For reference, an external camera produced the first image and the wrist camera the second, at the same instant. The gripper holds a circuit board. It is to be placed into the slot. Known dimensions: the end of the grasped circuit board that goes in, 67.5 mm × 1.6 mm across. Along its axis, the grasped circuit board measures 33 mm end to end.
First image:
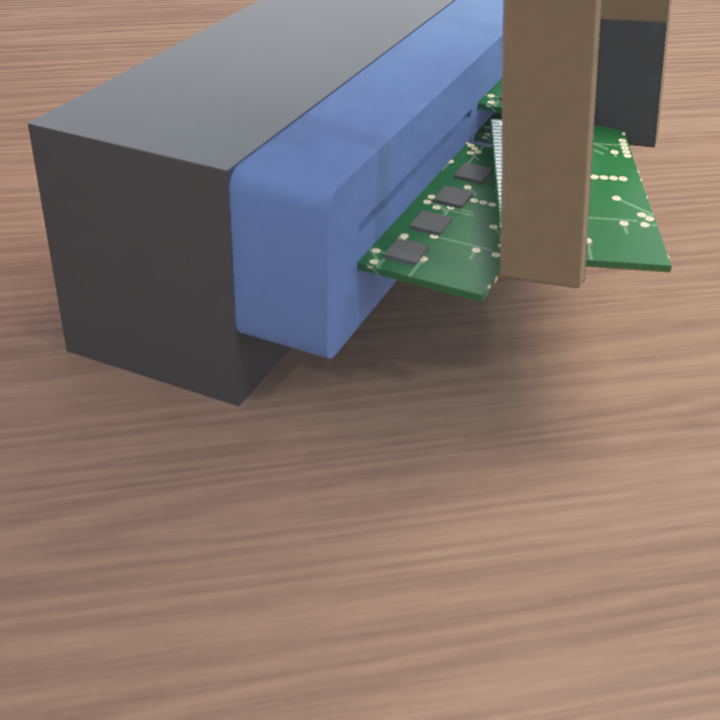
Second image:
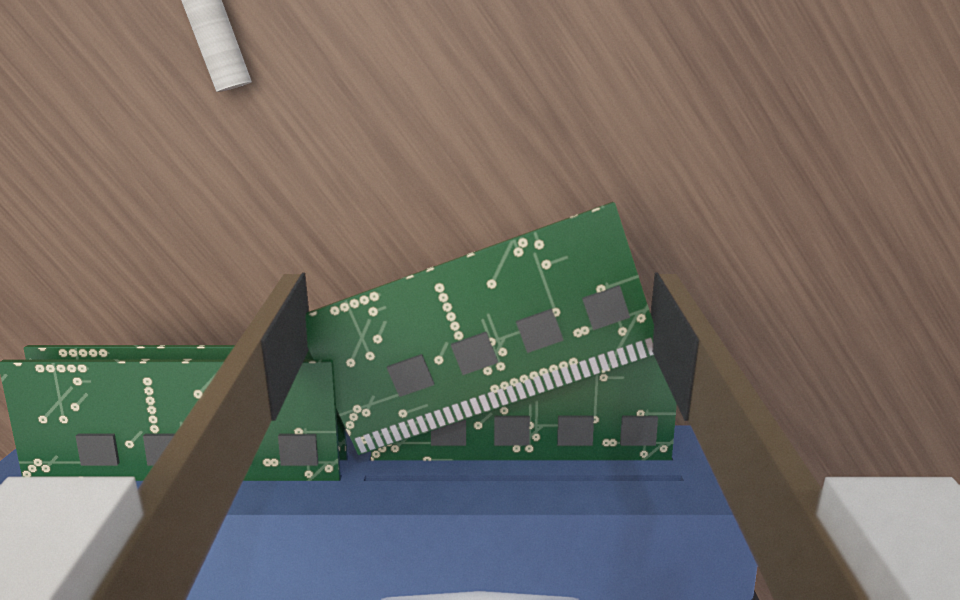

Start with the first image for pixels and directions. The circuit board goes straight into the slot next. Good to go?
Not yet. Swing the circuit board's tail end 8° toward the bottom of the picture and 19° to the near side, pivoting on its leading end. Move the circuit board 4.0 mm to the near side. Then slide it straight in.
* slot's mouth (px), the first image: (420, 164)
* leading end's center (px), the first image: (495, 181)
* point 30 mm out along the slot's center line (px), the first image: (550, 193)
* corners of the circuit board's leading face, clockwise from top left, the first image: (490, 120), (502, 250), (501, 257), (489, 126)
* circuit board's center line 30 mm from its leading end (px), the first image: (630, 190)
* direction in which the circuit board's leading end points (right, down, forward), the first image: [-1.00, -0.07, 0.03]
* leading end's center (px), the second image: (507, 403)
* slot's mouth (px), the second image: (523, 477)
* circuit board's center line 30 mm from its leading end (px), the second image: (456, 274)
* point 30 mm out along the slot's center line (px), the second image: (526, 346)
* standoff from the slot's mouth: 16.5 mm
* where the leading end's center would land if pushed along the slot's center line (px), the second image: (506, 473)
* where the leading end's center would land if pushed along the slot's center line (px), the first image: (426, 166)
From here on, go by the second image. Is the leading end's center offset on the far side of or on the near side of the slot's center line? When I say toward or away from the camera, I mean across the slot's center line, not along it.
far side
